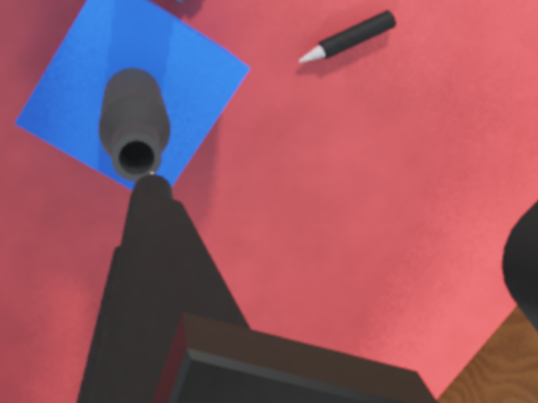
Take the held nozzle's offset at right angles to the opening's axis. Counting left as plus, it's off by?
-5 mm

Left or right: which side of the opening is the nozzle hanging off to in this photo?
right

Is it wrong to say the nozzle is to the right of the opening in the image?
No

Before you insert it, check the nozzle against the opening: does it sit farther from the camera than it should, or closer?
Farther

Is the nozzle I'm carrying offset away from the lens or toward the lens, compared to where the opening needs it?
It's offset away from the lens.

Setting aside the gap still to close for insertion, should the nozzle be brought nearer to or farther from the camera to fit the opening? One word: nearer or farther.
nearer
